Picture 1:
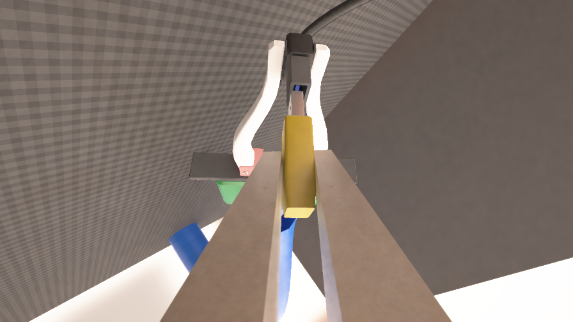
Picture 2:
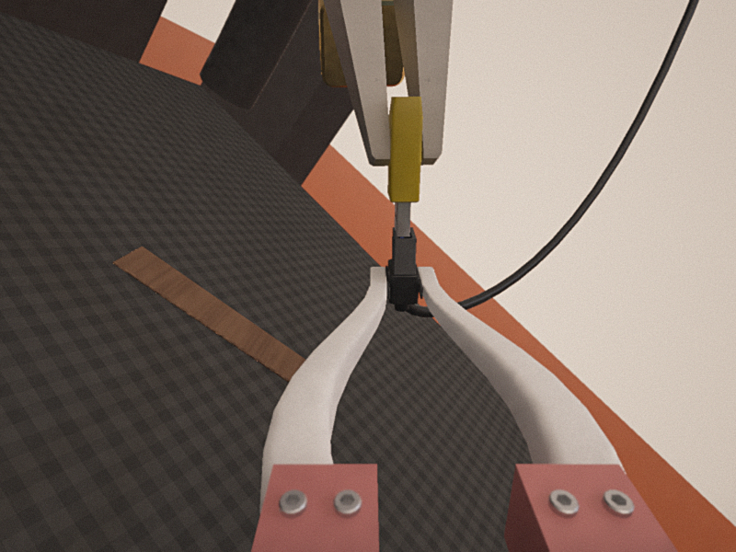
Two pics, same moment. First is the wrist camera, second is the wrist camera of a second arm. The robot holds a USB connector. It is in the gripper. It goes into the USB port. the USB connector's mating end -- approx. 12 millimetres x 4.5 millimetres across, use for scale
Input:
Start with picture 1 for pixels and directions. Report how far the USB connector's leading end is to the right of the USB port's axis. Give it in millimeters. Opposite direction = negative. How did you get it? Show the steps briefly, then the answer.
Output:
Leading end at (295, 100), USB port at (298, 96)
Gap along the axis ≈ 0.9 mm
Pushed straight in, it lands at (295, 98)
Its miss has a component of 3.1 px to the left
Scale that way ≈ 2.57 px/mm
Offset = 3.1 / 2.57 = 1.2 mm
=> -1.2
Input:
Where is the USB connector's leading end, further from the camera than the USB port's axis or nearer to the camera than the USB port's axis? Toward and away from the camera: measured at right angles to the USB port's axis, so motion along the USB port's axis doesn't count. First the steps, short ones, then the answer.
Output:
Picture 1: leading end at (295, 100), USB port at (298, 96)
Picture 2: leading end at (401, 231), USB port at (404, 232)
Let g be the gap along the axis, d the offset away from picture 1's camera, and s the offset to the right in picture 1
s ≈ -1.2 mm
In picture 1 it looks 1.7 mm out along the axis: 0.78 g + 0.63 d = 1.7
In picture 2 it looks 0.3 mm out along the axis: 0.96 g - 0.27 d + 0.07 s = 0.3
Solving: g = 0.9 mm, d = 1.6 mm
=> further
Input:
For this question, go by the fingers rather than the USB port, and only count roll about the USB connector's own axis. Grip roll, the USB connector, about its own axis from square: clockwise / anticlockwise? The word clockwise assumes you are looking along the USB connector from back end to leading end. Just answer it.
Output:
clockwise
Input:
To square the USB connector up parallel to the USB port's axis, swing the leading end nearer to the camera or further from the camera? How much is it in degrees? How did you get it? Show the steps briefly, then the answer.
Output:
If it were straight, the USB connector would be seen about 52° from end-on
It's seen about 52° from end-on
Its back end leans 52 - 52 = 0°
=> 0°
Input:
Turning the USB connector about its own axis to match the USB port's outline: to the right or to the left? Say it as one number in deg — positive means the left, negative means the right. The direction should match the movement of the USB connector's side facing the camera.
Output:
-1
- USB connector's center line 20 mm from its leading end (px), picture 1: (296, 145)
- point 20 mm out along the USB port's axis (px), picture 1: (299, 141)
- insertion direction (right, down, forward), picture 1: [-0.01, -0.90, 0.43]
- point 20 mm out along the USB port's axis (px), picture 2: (405, 176)
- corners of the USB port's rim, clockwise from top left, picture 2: (395, 228), (409, 228), (412, 238), (398, 238)
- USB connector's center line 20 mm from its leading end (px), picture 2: (403, 174)
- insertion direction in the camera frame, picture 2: [0.00, 0.93, 0.37]
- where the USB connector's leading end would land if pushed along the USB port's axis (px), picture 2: (401, 234)
